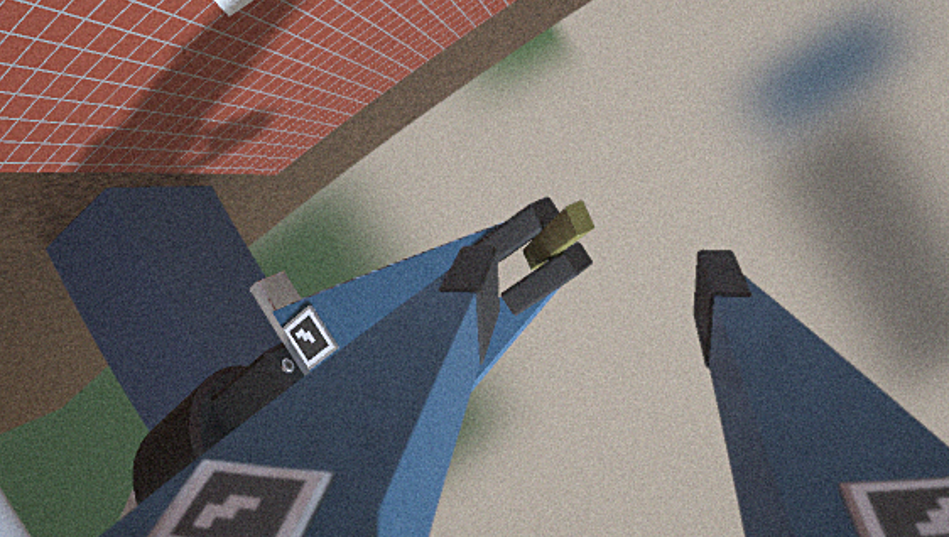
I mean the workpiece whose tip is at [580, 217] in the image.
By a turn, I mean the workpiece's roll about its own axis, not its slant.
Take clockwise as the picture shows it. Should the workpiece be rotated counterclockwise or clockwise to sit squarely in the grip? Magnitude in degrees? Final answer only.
counterclockwise, 10.0 degrees
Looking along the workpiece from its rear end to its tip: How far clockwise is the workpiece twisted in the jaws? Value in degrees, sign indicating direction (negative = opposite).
-10.0
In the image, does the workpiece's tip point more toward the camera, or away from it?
toward
